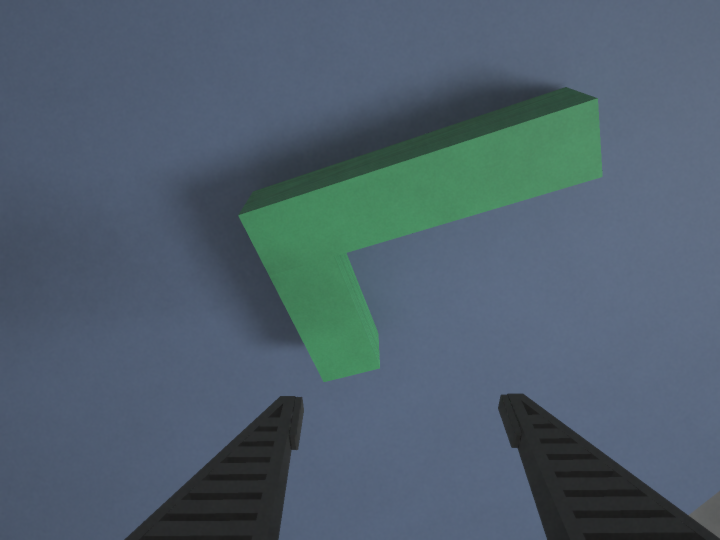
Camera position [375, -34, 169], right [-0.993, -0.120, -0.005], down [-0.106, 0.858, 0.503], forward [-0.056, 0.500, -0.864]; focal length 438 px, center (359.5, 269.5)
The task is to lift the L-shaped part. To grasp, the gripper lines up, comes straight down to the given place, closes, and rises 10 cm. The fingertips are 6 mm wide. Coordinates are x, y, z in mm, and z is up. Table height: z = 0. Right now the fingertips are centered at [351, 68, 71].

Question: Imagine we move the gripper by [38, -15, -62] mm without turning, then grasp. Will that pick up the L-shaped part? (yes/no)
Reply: yes
